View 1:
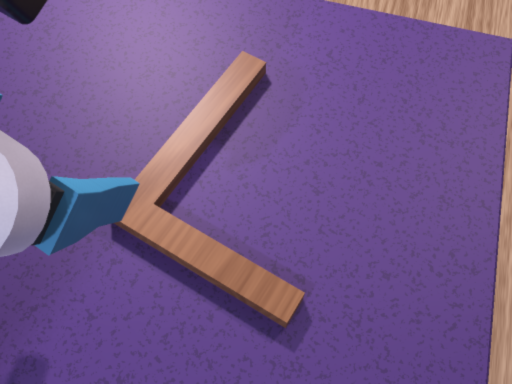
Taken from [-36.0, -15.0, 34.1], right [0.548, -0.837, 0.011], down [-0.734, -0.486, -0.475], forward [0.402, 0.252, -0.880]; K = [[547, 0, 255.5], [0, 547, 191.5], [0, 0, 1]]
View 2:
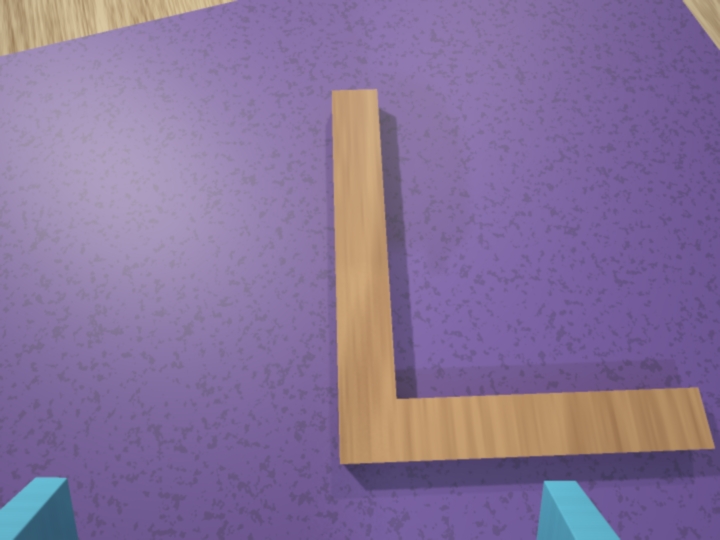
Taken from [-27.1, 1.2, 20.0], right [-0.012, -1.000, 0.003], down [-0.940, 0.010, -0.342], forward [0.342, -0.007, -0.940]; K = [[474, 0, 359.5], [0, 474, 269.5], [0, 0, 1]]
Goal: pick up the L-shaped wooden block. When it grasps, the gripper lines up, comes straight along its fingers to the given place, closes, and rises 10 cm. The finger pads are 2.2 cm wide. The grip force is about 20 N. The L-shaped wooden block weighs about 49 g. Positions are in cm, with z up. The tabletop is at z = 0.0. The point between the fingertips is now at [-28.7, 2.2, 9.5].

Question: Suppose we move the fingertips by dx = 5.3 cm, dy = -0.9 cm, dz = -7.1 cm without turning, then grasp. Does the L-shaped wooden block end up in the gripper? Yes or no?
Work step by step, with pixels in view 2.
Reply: Open fingertips: [232, 336] and [474, 337]
Their height above the table: 2.4 cm
Way in: clear.
Between the pads: nothing. They close 0.6 cm short of it.
Answer: No
